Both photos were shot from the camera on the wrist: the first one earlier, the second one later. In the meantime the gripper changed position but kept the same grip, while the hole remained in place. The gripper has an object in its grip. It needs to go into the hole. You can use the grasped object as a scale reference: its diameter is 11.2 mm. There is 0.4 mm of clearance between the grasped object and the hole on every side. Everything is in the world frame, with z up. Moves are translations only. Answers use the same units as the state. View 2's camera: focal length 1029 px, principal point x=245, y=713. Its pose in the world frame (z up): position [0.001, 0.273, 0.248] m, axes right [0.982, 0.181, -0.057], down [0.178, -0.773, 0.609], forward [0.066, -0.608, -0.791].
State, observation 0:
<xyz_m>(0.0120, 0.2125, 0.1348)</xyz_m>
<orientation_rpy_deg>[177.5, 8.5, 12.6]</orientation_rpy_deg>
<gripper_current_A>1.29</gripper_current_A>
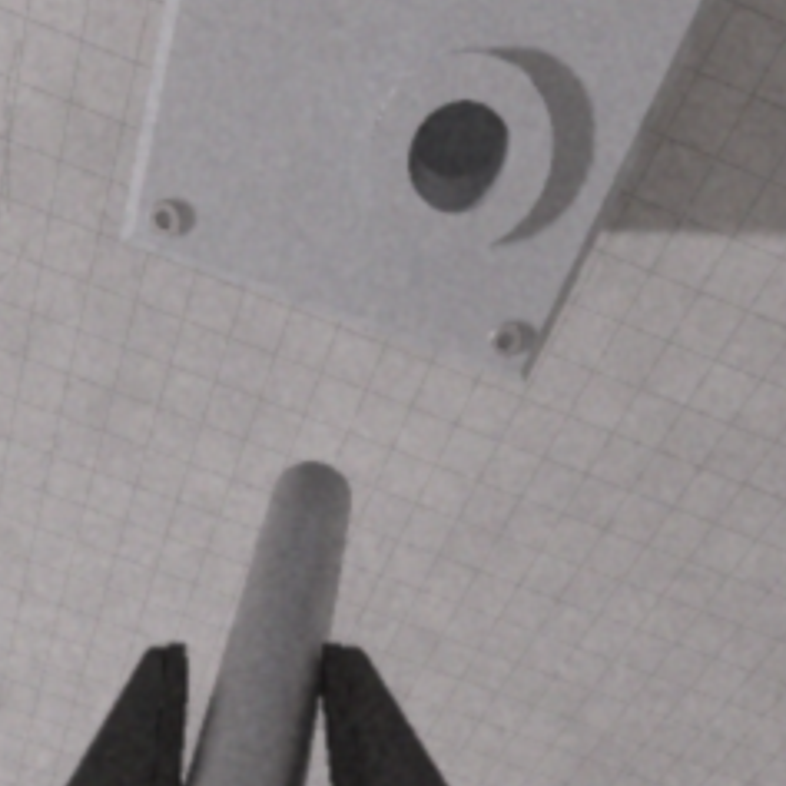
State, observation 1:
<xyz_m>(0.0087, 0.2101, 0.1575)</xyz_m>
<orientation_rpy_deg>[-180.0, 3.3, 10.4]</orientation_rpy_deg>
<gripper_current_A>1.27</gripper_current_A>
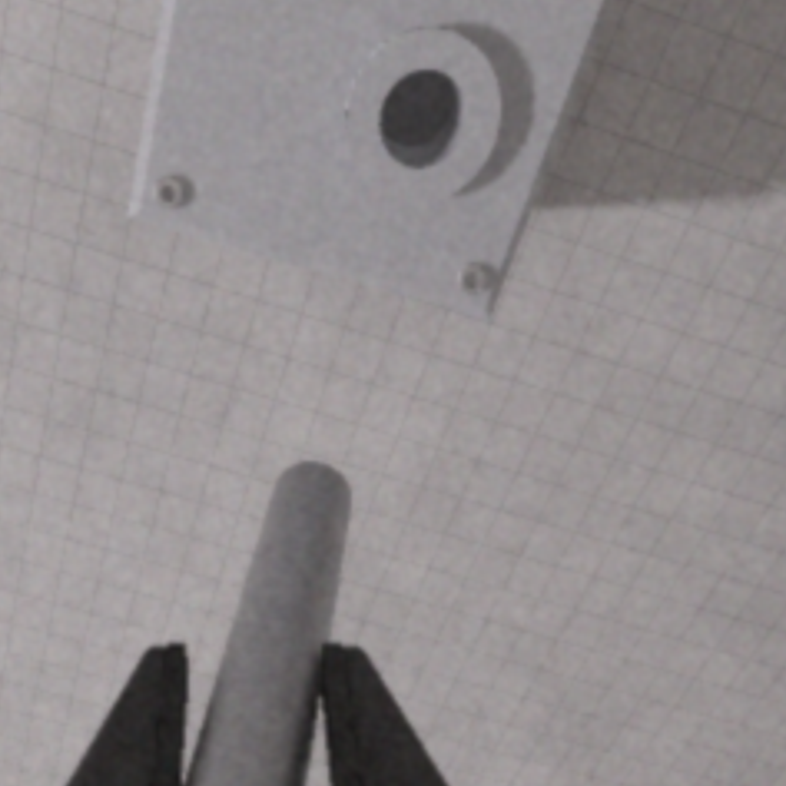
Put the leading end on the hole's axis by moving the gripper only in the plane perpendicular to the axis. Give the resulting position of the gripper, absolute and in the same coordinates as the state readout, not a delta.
(0.0140, 0.2539, 0.1575)

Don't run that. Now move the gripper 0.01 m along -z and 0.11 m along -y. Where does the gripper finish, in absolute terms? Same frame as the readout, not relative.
(0.0087, 0.1001, 0.1475)

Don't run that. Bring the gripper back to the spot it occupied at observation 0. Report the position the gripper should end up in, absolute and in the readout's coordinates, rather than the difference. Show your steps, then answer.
Now at (0.0087, 0.2101, 0.1575)
Move by (0.0033, 0.0024, -0.0227)
x: 0.0087 + 0.0033 = 0.0120
y: 0.2101 + 0.0024 = 0.2125
z: 0.1575 - 0.0227 = 0.1348
Final answer: (0.0120, 0.2125, 0.1348)
